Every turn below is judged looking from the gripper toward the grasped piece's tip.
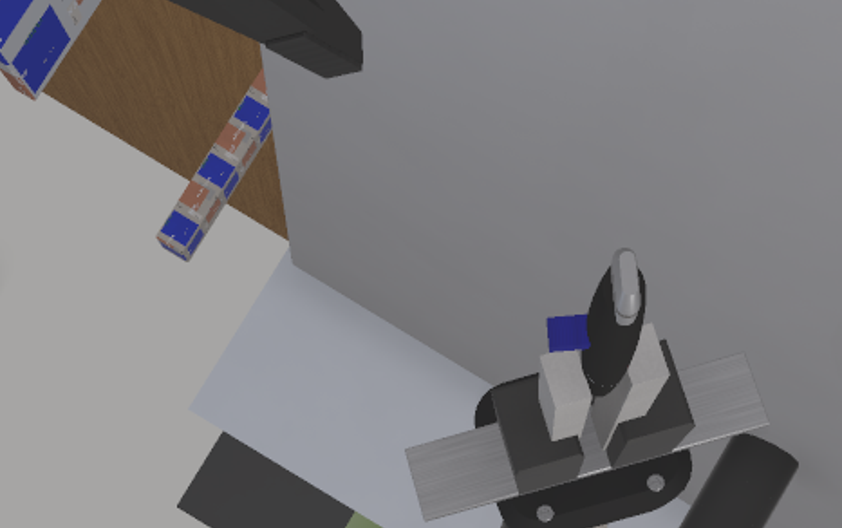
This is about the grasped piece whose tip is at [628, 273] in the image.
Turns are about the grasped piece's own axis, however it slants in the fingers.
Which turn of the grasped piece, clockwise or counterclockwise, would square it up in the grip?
clockwise
